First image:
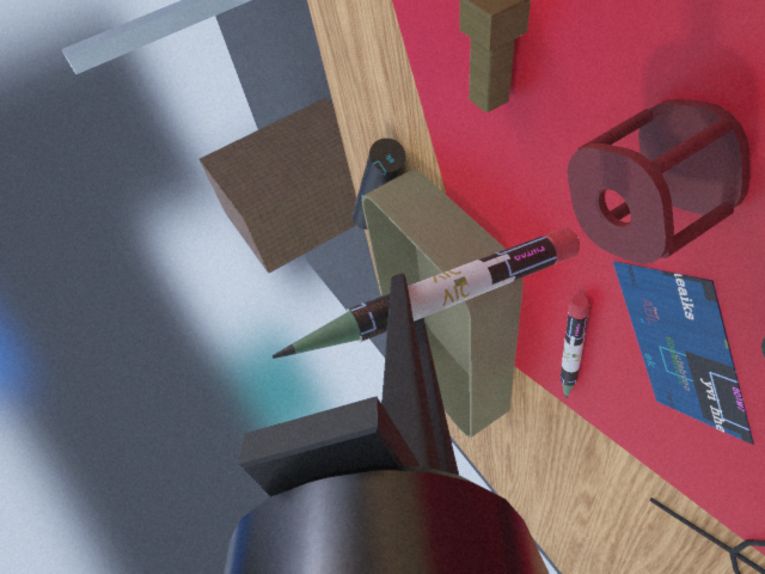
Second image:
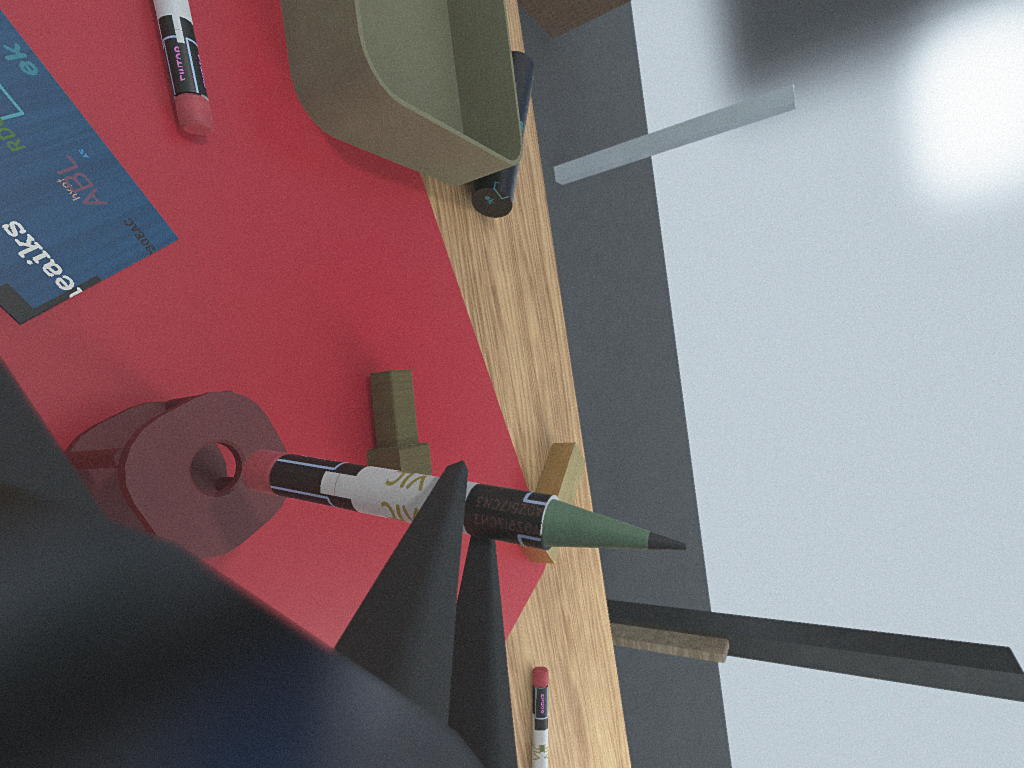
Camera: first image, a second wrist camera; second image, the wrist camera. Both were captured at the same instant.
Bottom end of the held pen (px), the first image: (570, 241)
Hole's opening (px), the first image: (612, 209)
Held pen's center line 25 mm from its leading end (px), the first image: (509, 265)
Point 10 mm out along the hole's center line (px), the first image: (590, 223)
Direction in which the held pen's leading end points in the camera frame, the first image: [0.89, -0.33, 0.32]
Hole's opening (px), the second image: (218, 467)
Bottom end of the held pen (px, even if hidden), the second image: (257, 469)
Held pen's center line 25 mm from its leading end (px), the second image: (332, 482)
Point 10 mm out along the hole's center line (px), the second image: (239, 467)
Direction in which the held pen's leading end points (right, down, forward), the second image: [-0.91, -0.06, 0.41]
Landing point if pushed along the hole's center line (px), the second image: (211, 470)
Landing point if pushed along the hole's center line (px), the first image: (617, 212)

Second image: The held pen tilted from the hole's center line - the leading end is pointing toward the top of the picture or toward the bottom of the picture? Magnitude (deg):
8 degrees up

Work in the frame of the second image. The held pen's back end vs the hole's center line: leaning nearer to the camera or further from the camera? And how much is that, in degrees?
7 degrees further

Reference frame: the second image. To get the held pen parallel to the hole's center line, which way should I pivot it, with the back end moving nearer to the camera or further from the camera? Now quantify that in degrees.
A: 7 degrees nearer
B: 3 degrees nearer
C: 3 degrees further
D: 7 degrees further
A

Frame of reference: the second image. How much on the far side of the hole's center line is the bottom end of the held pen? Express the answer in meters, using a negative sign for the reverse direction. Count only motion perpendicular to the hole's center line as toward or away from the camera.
-0.0020

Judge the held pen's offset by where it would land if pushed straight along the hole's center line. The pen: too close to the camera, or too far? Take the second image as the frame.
Too close
